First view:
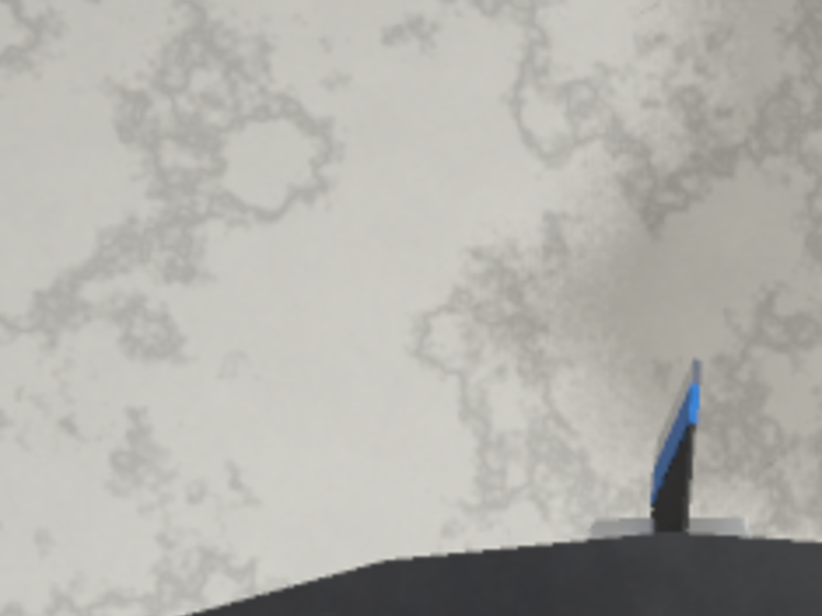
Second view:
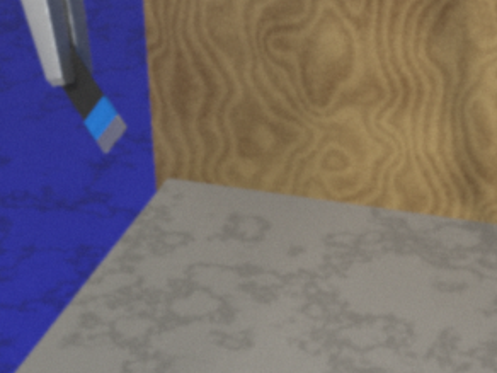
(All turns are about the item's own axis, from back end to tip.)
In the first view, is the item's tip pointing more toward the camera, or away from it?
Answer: Away

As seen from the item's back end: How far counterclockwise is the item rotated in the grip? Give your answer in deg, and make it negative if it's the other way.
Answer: -19

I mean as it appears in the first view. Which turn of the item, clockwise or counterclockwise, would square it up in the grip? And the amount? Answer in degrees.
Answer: 19° counterclockwise

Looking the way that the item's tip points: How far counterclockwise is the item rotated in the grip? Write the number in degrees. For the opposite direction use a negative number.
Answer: -19
